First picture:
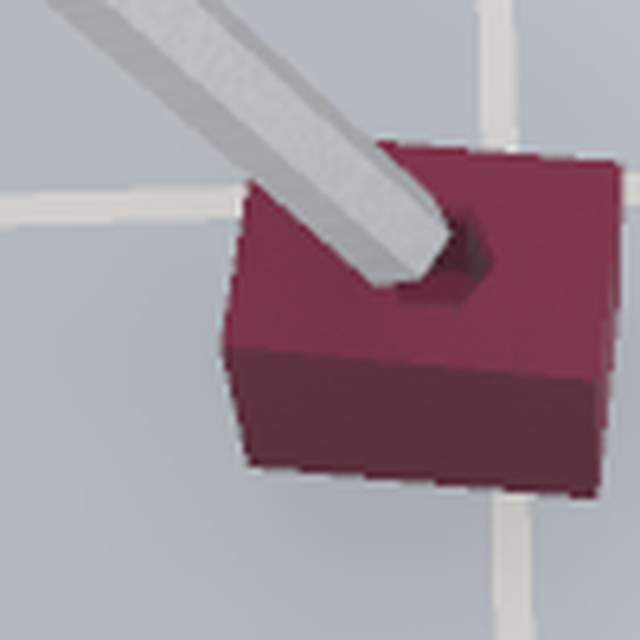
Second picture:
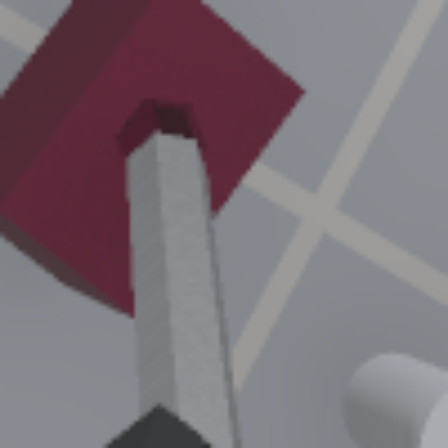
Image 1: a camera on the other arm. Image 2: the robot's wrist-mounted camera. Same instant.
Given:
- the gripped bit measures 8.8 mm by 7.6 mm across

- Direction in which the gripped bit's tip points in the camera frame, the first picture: [0.48, 0.44, 0.76]
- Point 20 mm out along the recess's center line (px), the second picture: (236, 163)
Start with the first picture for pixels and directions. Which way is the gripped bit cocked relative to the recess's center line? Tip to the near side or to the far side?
Near side
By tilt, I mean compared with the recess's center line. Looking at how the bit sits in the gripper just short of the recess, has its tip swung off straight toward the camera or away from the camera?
Its tip has swung 7° toward the camera.
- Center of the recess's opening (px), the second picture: (161, 144)
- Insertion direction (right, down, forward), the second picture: [-0.36, -0.05, 0.93]
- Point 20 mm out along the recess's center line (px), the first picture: (421, 136)
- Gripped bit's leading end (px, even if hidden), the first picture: (408, 244)
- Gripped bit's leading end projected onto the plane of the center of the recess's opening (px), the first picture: (410, 261)
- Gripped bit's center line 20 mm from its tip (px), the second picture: (175, 261)
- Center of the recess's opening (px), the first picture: (432, 256)
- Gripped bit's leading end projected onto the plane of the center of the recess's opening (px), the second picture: (156, 162)
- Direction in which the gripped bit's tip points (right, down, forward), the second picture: [-0.02, -0.42, 0.91]
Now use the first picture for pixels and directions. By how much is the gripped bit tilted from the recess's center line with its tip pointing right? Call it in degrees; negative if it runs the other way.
28
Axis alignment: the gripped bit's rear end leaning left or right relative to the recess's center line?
Left
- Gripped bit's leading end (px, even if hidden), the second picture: (166, 165)
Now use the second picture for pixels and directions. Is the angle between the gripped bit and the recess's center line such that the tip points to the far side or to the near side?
Far side
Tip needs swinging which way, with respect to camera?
Toward the camera.
